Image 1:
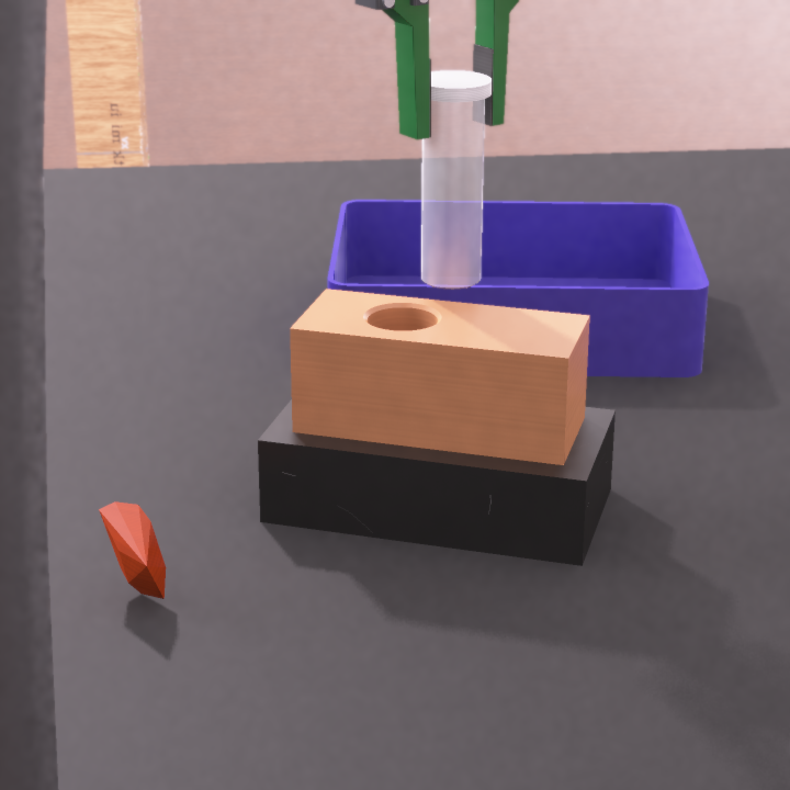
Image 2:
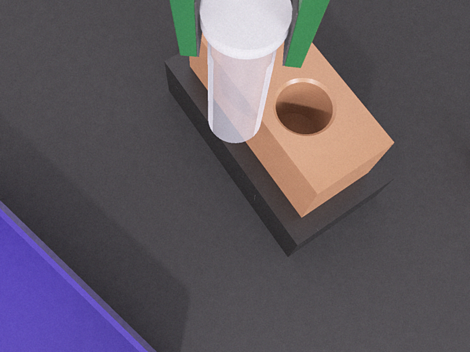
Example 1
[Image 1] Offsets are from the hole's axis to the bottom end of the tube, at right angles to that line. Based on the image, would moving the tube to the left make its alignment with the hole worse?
No
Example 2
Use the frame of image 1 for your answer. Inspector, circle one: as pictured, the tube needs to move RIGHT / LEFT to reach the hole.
Left
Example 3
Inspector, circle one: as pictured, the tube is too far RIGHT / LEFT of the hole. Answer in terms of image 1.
Right
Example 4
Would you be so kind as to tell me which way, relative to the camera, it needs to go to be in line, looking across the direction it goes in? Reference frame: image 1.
Toward the camera
